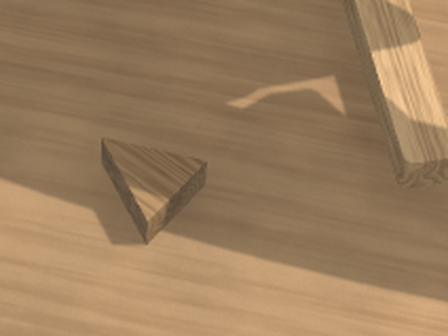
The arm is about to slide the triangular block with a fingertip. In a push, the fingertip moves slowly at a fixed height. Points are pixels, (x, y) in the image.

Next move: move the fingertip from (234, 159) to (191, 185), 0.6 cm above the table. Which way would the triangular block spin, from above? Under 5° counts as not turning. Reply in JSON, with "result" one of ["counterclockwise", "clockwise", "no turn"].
{"result": "clockwise"}
